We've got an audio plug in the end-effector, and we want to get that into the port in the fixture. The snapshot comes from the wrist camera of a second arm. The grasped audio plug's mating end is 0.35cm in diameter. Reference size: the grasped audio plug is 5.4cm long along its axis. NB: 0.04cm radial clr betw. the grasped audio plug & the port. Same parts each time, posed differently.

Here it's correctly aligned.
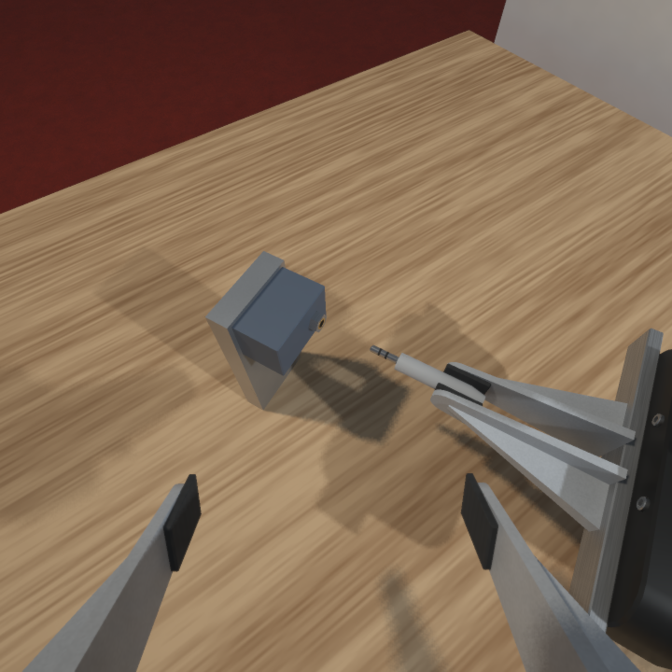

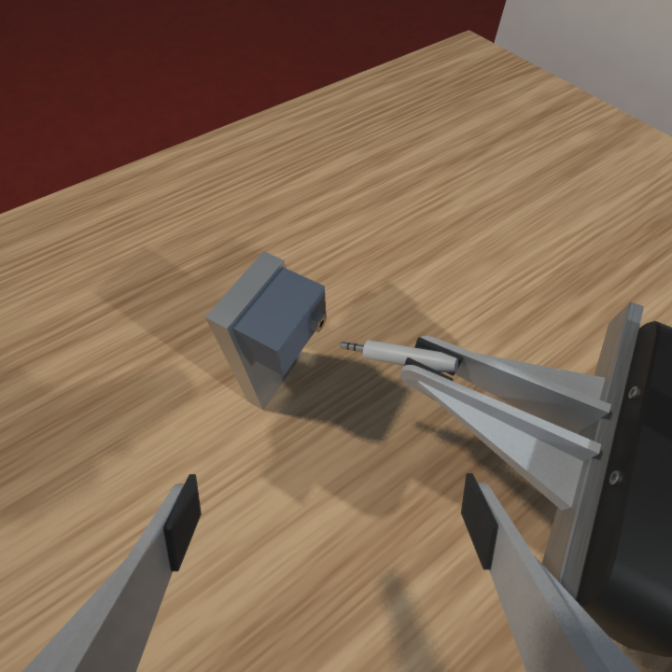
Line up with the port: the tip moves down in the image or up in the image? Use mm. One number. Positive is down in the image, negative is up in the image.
-4.9
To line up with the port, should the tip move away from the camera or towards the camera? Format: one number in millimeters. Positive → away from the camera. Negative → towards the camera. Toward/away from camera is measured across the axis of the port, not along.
2.5

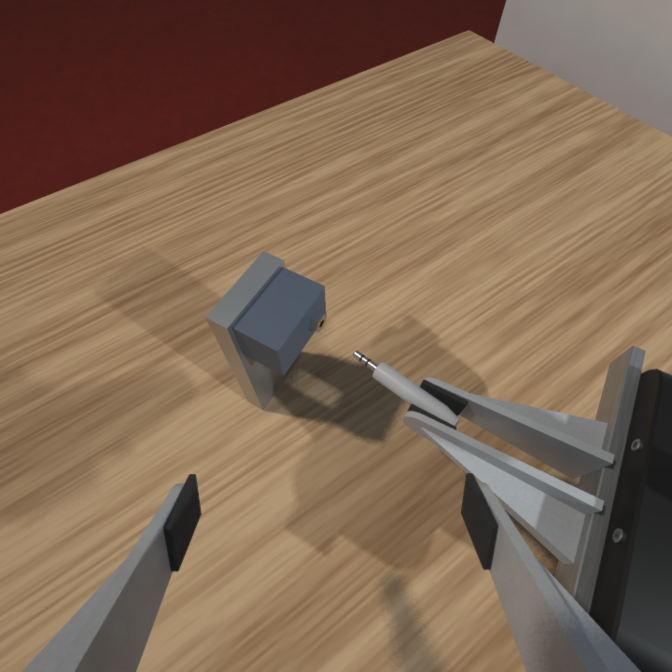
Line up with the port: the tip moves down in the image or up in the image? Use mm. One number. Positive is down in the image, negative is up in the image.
-5.5
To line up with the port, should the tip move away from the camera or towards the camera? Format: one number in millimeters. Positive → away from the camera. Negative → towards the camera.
2.9

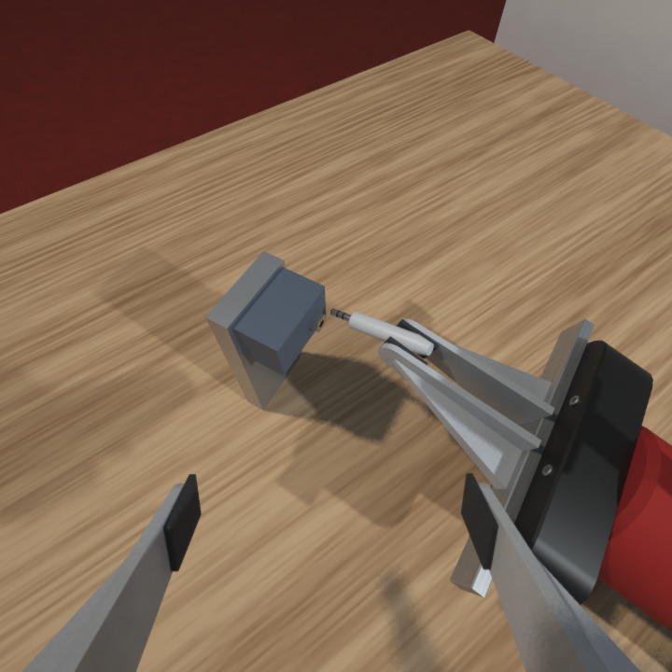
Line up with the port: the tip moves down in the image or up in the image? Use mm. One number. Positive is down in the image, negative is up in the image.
7.6
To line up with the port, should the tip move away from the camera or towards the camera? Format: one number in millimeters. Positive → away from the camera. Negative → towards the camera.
-4.5
